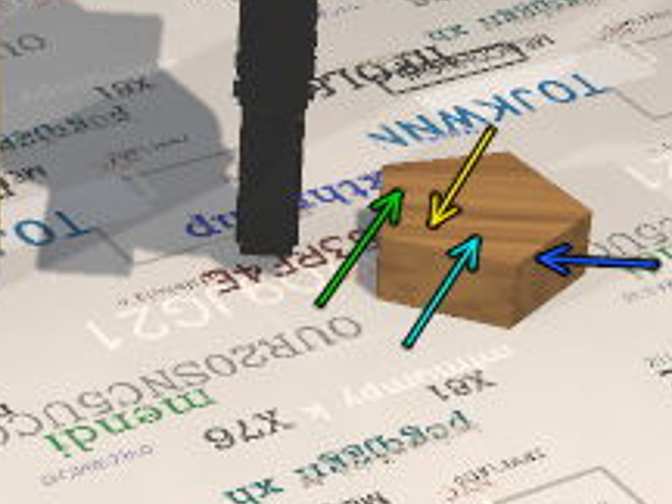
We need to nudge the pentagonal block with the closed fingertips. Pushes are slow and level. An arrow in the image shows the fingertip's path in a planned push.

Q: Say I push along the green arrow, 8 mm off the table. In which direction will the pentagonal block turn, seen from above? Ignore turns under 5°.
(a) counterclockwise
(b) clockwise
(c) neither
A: b
